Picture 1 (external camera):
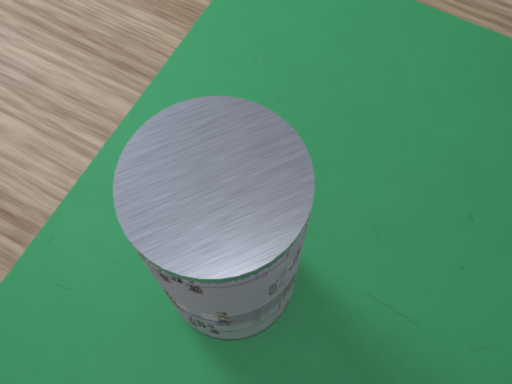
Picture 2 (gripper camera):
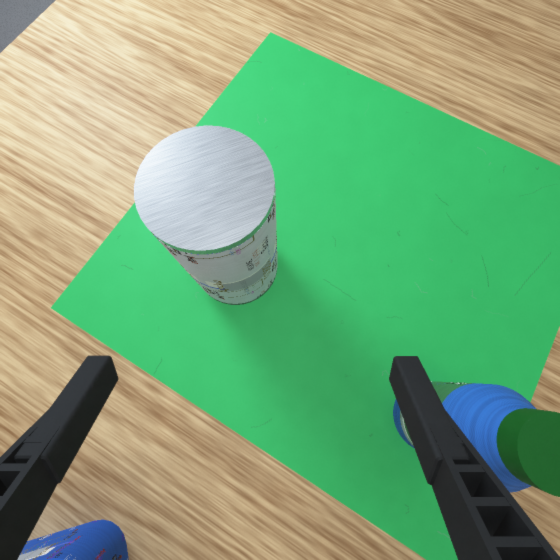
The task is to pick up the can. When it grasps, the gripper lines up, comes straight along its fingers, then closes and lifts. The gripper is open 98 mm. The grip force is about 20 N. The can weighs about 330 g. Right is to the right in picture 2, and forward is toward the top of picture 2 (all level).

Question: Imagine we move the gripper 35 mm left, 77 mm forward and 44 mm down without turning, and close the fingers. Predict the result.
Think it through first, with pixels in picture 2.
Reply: Open fingertips: [107, 223] and [287, 223]
Their height above the table: 94 mm
Way in: clear.
The fingers overlap it by 38 mm from their tips.
Width at the pads: 64 mm
Once gripped, the pads press on it about 5° from head-on.
Weight: about 330 g
Center of mass: [225, 235]
The pads can hold that.
Answer: It's held firmly, and lifts cleanly.
